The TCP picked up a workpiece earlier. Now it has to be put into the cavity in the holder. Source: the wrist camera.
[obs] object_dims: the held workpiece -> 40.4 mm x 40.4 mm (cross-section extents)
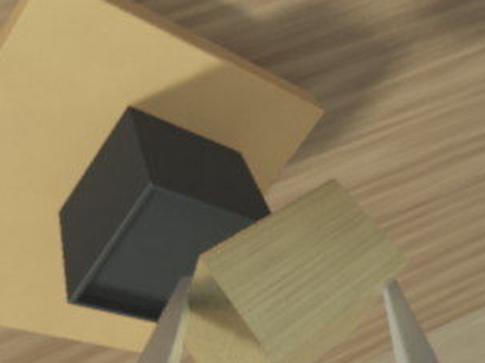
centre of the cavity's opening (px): [177, 265]
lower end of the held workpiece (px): [253, 254]
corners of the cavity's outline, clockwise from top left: [153, 188], [272, 230], [197, 329], [75, 301]
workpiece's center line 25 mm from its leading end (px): [315, 337]
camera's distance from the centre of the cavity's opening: 20.0 cm
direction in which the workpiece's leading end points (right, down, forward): [-0.61, -0.68, 0.41]
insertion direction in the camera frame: [-0.34, -0.47, 0.81]
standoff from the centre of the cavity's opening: 23 mm
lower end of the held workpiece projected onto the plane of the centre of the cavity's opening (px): [228, 198]
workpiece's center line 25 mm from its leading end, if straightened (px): [286, 331]

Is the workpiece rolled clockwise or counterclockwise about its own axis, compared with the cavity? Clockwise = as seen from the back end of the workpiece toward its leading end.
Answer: counterclockwise

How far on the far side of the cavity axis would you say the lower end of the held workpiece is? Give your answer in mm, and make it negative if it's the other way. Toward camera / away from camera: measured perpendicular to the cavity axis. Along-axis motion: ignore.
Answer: -16

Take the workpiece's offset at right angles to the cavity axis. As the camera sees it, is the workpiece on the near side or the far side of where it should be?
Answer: the near side

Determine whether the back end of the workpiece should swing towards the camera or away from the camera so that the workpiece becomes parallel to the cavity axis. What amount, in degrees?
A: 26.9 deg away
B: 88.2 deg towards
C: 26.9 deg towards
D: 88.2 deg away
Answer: C

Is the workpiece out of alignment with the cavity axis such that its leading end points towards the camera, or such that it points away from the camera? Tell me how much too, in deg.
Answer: towards, 26.9 deg

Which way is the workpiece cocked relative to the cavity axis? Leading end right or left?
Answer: left

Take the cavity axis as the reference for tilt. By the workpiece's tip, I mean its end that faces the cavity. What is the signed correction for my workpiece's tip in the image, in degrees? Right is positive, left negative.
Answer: 15.0°
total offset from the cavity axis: 26 mm
